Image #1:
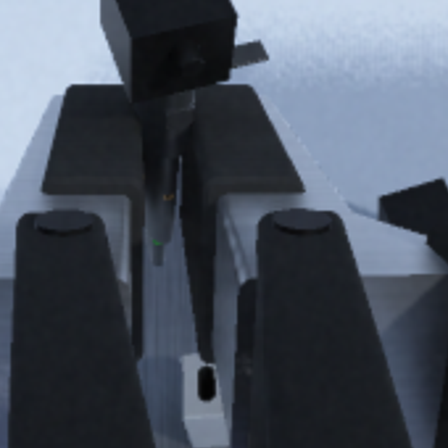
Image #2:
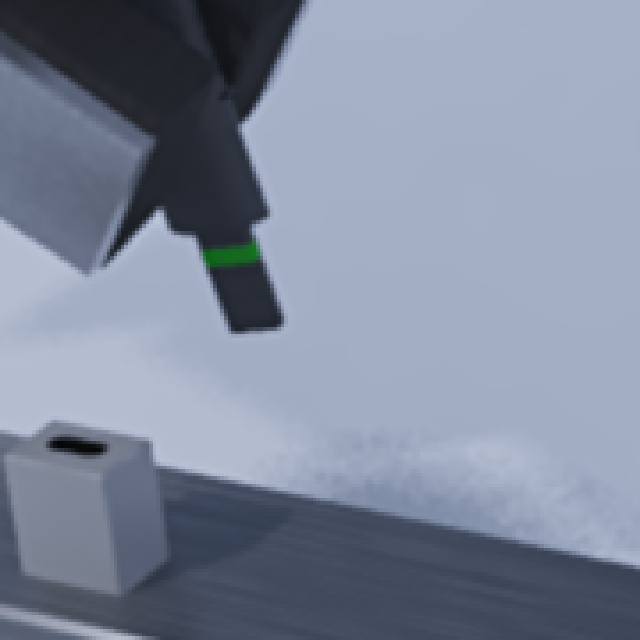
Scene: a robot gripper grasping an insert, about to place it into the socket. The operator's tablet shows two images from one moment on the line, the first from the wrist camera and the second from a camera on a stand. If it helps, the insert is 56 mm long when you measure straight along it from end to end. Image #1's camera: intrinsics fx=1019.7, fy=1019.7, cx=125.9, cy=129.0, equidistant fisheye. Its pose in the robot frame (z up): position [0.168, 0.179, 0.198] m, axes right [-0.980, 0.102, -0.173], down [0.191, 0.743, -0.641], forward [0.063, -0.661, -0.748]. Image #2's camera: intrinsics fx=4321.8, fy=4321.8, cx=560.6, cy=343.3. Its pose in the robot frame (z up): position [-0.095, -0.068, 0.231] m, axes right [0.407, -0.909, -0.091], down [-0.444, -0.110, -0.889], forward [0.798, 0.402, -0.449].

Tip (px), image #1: (154, 252)
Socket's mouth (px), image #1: (206, 383)
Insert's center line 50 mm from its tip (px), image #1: (165, 24)
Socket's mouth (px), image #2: (77, 446)
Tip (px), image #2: (257, 326)
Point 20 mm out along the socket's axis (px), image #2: (42, 230)
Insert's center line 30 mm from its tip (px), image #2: (142, 12)
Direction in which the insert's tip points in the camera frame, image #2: [0.26, 0.81, 0.52]
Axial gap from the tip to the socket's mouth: 11.3 mm
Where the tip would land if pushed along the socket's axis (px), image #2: (274, 448)
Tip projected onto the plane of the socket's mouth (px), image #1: (165, 292)

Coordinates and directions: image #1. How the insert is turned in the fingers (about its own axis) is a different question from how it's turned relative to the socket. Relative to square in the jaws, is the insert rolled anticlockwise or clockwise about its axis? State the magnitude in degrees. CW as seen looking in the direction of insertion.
Anticlockwise, 17°

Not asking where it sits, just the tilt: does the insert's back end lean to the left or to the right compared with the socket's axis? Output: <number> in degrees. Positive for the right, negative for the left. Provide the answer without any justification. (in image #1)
9

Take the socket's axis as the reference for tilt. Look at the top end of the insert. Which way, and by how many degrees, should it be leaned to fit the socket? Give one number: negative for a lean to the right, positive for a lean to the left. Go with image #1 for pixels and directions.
+9°

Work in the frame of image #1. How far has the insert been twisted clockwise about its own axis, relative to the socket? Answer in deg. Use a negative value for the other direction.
-17

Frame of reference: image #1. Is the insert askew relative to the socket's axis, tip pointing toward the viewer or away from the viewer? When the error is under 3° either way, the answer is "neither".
Away

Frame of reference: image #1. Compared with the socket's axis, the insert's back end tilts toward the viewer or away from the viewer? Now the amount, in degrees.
Toward, 8°

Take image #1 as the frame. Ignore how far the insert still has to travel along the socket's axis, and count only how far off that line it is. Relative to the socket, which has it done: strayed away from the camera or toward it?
away

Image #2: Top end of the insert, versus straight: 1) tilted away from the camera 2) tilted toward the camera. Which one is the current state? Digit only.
2

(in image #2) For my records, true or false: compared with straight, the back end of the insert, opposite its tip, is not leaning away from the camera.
True
